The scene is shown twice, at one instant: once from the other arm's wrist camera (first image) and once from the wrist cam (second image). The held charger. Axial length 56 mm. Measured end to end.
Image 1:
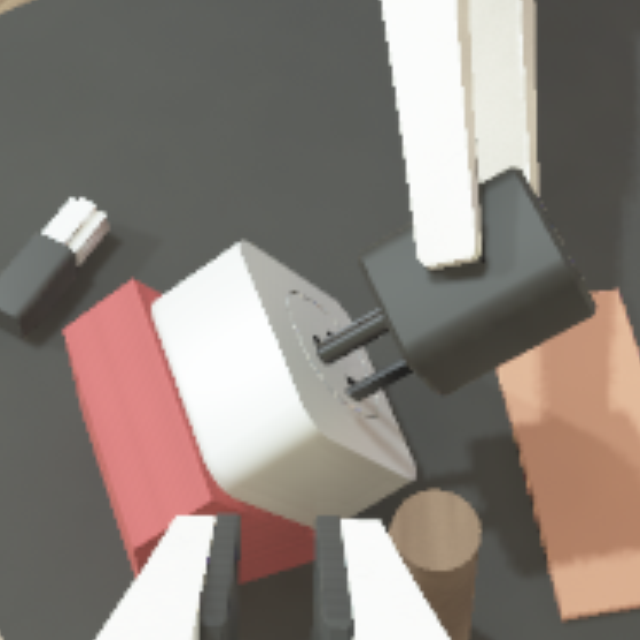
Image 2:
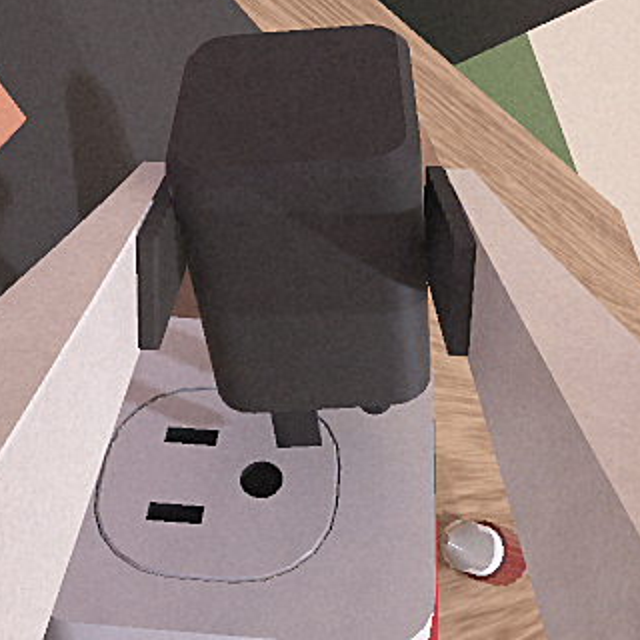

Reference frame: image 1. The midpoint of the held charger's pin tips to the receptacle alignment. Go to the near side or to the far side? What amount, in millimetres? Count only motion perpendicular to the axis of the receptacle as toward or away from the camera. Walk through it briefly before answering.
Image 1: tip at (330, 365), receptacle at (334, 354)
Image 2: tip at (335, 406), receptacle at (219, 476)
Let g be the gap along the axis, d the offset away from image 1's camera, and s the offset downward in image 1
s ≈ 1.5 mm
In image 1 it looks -1.8 mm out along the axis: 0.96 g + 0.29 d = -1.8
In image 2 it looks 17.3 mm across the axis (right is positive): -0.95 d - 0.32 s = 17.3
Solving: g = 3.8 mm, d = -18.7 mm
Answer: 18.7 mm to the far side
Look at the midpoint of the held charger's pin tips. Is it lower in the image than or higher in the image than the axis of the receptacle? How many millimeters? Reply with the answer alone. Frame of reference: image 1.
1.5 mm lower
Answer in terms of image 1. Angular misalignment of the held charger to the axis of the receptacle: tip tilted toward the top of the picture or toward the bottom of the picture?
Up
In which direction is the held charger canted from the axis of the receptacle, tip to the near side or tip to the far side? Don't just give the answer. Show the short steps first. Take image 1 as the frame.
If it were straight, the held charger would be seen about 73° from end-on
It's seen about 79° from end-on
Its tail end leans 79 - 73 = 6° to the far side, so its tip points to the near side
Answer: Near side
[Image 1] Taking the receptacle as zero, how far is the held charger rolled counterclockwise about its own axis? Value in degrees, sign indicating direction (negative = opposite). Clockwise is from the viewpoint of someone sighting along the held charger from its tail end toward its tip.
4
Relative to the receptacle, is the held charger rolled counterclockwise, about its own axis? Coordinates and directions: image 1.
Yes
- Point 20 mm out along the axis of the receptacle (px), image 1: (406, 308)
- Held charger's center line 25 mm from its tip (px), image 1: (432, 308)
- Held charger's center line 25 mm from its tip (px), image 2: (319, 283)
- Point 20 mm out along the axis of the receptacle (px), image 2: (214, 382)
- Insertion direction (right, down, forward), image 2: [-0.03, 0.79, 0.61]
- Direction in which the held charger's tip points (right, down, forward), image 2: [0.09, 0.79, 0.60]
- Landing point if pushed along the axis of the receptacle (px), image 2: (334, 422)
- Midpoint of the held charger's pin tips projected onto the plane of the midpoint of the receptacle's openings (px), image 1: (316, 374)
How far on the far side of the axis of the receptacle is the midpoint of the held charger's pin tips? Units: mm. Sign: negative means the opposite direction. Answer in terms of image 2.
9.0
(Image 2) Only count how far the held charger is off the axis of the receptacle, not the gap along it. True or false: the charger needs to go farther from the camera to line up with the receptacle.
False
